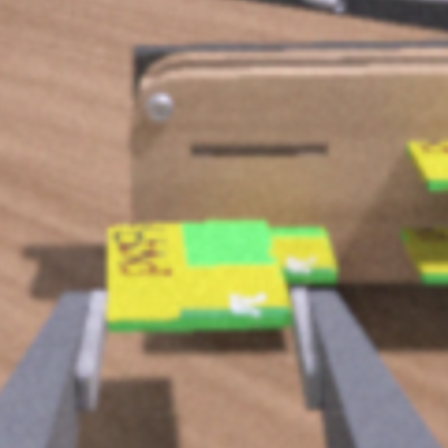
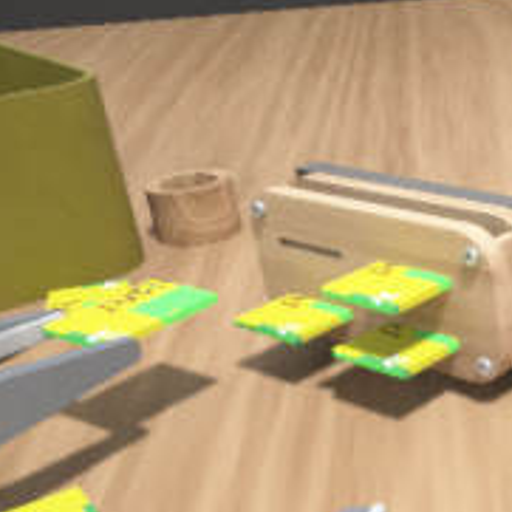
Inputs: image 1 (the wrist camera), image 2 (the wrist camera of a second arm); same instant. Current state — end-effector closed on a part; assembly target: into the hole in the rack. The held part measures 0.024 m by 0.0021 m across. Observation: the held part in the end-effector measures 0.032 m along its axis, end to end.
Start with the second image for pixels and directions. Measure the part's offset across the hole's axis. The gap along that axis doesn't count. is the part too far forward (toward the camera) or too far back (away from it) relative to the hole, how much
too far back, 12.8 mm
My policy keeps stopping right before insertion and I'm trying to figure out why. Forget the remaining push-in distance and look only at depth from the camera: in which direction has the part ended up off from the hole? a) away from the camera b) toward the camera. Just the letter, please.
a
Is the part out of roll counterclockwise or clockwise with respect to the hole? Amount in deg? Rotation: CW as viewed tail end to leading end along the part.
0°
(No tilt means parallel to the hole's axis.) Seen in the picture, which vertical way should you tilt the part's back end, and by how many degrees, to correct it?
Up, 2°
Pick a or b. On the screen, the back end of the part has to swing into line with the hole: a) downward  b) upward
b
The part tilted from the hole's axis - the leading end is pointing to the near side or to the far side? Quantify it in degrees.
3° to the far side
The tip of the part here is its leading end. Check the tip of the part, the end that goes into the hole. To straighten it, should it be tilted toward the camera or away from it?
Toward the camera
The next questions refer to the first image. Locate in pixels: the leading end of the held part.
(187, 229)
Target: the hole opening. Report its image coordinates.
(259, 150)
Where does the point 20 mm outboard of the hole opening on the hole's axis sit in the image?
(265, 188)
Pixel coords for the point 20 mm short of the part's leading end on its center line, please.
(195, 284)
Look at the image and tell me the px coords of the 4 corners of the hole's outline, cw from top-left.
(189, 144), (328, 142), (328, 156), (190, 157)
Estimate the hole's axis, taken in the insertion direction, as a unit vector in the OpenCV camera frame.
[0.03, -0.36, 0.93]
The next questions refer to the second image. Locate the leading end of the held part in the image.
(185, 289)
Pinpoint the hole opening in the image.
(309, 248)
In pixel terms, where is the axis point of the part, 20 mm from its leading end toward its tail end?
(118, 320)
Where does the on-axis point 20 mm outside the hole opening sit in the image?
(248, 273)
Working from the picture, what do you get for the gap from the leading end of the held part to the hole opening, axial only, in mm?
30.2
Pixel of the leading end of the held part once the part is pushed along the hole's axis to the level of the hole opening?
(280, 251)
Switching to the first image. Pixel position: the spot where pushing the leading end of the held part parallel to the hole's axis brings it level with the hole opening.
(187, 167)
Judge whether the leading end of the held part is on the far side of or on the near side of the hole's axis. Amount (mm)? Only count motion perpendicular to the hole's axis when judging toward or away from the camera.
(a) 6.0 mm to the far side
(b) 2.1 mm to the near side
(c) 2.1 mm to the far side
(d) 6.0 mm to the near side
c
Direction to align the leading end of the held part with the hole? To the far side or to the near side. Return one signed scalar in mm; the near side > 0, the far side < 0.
+2.1
